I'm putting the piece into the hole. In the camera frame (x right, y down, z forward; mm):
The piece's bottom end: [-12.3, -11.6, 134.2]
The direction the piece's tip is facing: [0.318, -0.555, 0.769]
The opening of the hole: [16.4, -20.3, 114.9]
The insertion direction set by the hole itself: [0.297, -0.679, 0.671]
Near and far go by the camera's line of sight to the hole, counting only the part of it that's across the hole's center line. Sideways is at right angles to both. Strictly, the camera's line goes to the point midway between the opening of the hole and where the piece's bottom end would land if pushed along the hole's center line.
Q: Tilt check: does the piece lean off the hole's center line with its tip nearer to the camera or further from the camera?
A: further

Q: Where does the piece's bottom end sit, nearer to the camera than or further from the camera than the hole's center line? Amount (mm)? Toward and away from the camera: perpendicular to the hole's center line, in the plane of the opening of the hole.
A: further, 28.6 mm

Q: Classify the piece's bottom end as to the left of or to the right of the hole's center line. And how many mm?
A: left, 21.2 mm

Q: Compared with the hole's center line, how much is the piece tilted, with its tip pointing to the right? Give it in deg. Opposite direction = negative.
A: +4
